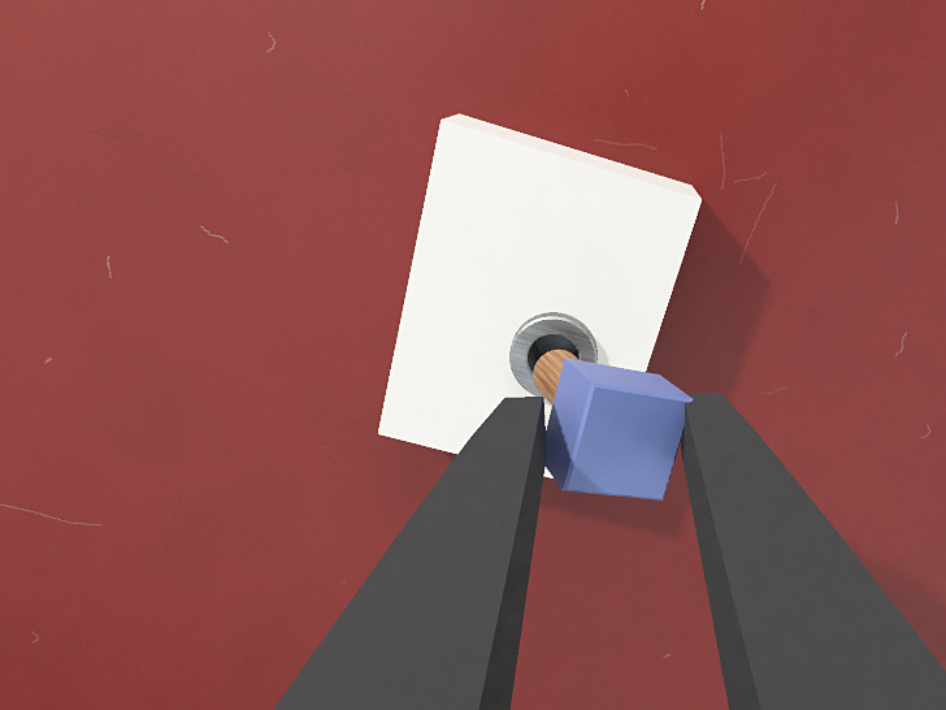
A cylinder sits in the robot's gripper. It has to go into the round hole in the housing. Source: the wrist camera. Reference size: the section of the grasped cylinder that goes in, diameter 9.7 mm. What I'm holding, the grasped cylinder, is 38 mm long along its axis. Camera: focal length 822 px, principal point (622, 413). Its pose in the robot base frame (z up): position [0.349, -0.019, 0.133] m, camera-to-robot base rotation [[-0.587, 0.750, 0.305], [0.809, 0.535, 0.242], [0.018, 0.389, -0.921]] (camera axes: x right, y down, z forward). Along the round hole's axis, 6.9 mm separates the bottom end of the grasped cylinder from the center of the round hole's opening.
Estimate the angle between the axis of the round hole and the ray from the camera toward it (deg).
19°
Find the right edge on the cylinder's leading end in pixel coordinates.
(580, 375)
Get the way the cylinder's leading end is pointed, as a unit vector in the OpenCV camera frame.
[-0.37, -0.34, 0.87]
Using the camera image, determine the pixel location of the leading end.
(557, 373)
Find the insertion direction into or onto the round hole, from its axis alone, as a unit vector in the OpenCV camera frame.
[-0.02, -0.39, 0.92]
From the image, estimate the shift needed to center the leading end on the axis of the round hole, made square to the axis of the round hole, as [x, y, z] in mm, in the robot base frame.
[0.3, -1.1, 0.0]
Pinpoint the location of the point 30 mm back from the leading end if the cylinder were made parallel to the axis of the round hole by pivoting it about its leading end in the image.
(546, 438)
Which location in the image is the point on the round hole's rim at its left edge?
(527, 355)
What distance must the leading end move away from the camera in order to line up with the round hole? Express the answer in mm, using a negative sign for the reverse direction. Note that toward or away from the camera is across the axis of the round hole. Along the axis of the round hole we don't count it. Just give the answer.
-0.2
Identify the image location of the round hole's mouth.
(553, 359)
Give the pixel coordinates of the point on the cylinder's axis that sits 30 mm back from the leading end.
(612, 427)
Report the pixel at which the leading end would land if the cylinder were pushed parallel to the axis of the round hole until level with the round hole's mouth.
(558, 361)
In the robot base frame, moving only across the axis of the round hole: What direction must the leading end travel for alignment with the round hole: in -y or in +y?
-y
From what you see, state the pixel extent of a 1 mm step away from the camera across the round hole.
4.7
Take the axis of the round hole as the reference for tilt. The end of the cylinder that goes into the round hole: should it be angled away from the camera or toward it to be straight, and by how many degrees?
Toward the camera, 6°
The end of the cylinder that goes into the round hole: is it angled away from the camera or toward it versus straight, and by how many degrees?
Away from the camera, 6°
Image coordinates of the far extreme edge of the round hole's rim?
(549, 383)
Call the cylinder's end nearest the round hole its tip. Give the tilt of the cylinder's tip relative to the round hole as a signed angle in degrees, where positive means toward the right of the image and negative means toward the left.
-20°
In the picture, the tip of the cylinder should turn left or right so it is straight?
right
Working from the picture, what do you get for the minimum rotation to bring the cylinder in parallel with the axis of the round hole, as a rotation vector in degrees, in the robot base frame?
[16, 13, 0]
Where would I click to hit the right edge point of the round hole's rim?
(578, 364)
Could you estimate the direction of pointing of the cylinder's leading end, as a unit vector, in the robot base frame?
[0.23, -0.27, -0.94]
